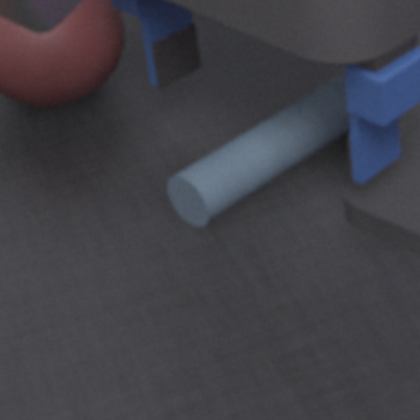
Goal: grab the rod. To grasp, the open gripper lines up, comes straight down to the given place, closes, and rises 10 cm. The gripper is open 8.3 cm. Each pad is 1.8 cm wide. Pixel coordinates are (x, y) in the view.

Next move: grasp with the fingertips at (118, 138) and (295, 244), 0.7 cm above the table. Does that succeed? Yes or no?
Yes
